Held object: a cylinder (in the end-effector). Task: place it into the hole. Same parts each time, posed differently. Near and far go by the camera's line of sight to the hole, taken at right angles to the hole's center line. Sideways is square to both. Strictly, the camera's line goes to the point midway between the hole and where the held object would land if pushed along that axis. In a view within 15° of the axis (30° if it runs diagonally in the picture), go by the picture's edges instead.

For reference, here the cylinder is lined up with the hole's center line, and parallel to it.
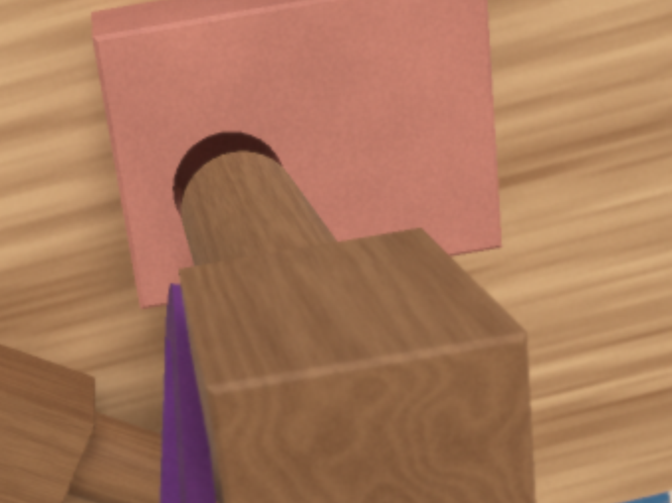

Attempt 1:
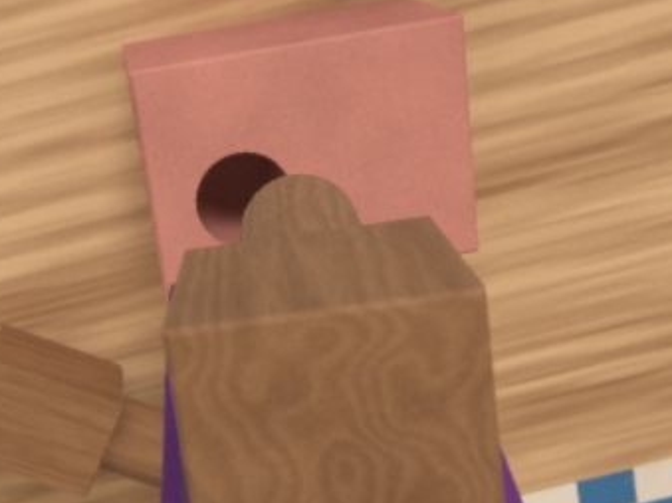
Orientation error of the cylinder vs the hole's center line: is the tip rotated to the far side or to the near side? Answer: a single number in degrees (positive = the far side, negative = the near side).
8
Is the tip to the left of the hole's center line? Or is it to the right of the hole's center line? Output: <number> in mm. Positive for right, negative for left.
6
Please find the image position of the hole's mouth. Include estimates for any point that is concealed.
[244, 200]
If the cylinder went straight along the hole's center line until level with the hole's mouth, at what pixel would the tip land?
[261, 169]
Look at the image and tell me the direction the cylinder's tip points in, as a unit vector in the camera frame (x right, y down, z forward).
[0.08, -0.27, 0.96]
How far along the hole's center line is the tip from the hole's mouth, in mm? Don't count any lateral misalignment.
44 mm

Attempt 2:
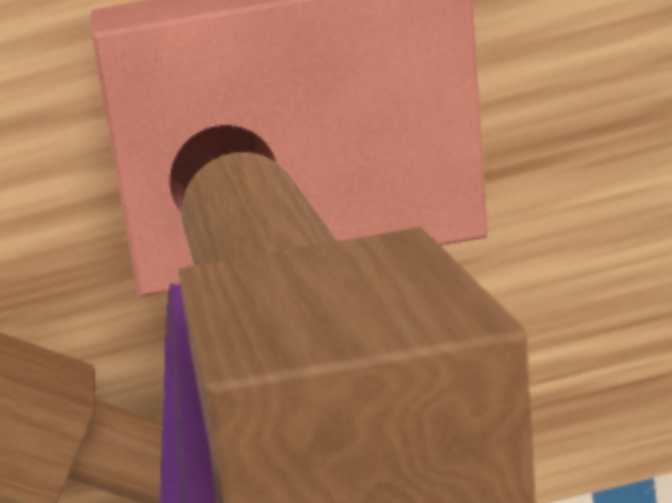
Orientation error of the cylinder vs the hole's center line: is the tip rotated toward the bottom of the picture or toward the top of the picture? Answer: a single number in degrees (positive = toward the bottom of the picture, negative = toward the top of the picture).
0
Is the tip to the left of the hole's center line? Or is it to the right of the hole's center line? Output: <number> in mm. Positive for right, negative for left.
0
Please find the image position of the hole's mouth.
[224, 179]
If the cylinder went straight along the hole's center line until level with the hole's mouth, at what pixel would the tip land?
[225, 179]
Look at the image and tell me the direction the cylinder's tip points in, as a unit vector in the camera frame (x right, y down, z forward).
[-0.06, -0.34, 0.94]
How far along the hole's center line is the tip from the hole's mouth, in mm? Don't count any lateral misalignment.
Unclear when looking along the axis: about 6 to 27 mm. A look from the side would settle it.

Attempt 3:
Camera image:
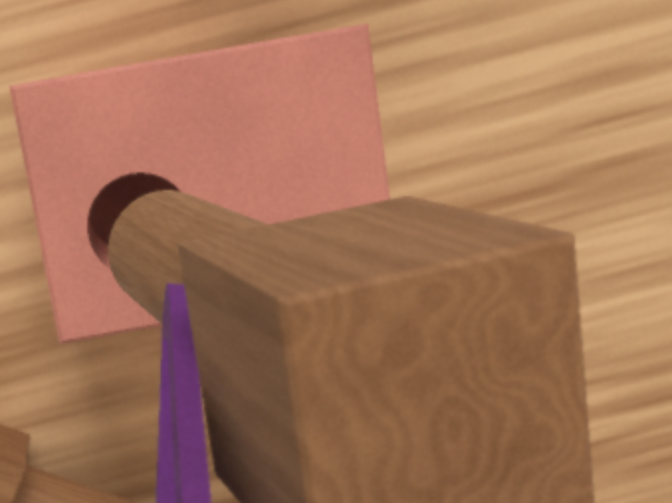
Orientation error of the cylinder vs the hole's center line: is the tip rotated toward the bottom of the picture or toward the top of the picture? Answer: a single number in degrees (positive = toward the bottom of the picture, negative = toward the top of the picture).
0
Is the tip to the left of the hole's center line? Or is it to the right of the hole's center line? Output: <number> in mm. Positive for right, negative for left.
2
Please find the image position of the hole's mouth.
[140, 226]
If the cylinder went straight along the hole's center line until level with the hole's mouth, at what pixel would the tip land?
[153, 227]
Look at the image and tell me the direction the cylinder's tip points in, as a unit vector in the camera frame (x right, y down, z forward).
[-0.23, -0.21, 0.95]
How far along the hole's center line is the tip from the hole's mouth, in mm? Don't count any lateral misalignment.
Unclear when looking along the axis: about 11 to 33 mm. A look from the side would settle it.

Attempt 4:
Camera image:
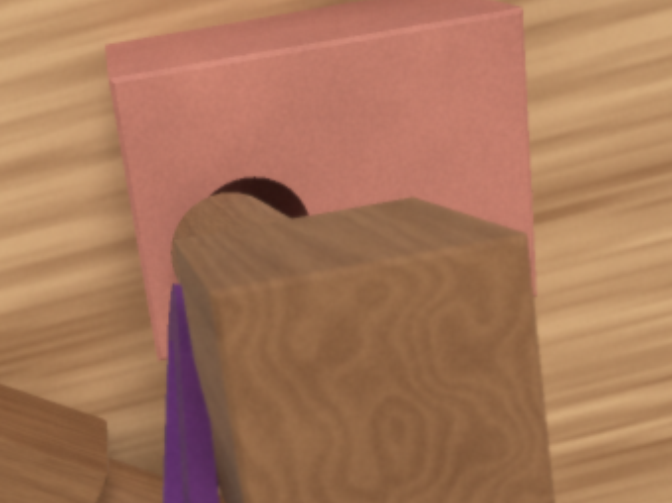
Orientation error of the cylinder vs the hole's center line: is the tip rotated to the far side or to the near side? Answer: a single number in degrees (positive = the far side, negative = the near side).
7
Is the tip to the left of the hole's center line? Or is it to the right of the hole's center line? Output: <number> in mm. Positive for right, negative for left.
-4
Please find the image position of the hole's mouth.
[252, 235]
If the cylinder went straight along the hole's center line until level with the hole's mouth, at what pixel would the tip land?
[226, 247]
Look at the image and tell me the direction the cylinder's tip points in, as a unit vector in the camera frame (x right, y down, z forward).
[-0.08, -0.21, 0.98]
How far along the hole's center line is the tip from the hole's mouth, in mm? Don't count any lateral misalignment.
2 mm

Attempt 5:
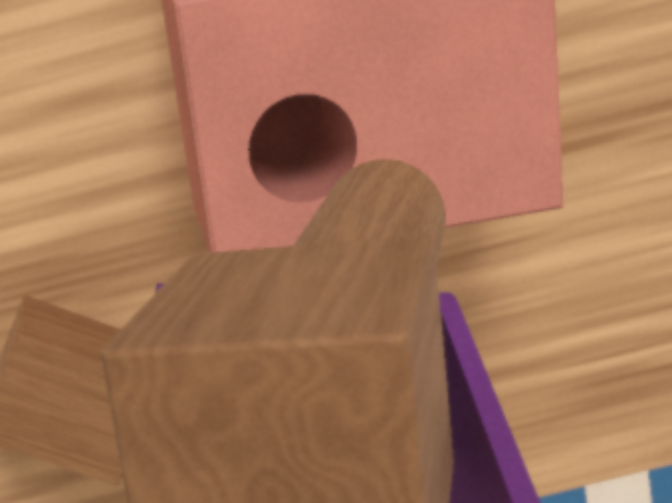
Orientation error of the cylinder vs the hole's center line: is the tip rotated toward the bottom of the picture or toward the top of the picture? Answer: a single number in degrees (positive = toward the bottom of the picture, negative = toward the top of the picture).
1
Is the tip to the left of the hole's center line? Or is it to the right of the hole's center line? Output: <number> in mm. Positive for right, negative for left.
9
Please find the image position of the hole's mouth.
[302, 149]
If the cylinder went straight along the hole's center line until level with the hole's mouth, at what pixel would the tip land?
[352, 180]
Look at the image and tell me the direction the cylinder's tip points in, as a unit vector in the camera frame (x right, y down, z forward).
[0.27, -0.32, 0.91]
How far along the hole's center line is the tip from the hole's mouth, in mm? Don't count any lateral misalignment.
24 mm

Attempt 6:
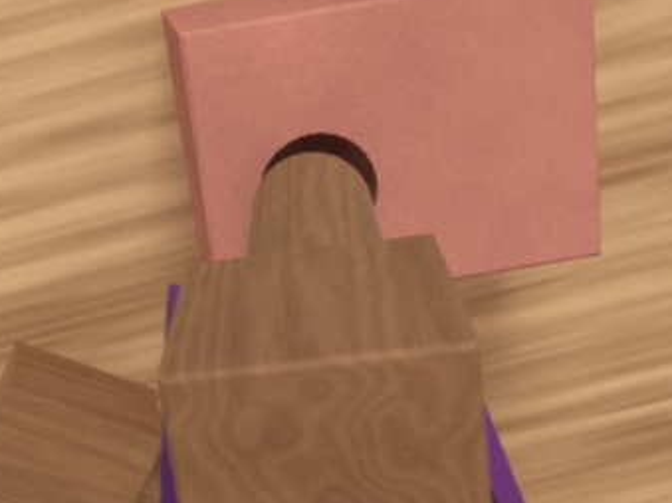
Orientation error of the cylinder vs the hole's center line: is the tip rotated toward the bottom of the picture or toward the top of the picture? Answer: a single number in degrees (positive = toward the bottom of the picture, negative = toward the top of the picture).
0
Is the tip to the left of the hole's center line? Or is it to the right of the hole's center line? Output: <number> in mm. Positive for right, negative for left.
-2
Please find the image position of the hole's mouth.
[318, 192]
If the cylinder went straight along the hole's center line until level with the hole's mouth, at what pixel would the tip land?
[307, 203]
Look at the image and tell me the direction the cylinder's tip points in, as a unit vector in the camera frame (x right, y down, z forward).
[0.10, -0.35, 0.93]
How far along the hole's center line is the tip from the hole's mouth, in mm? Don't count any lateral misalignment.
3 mm
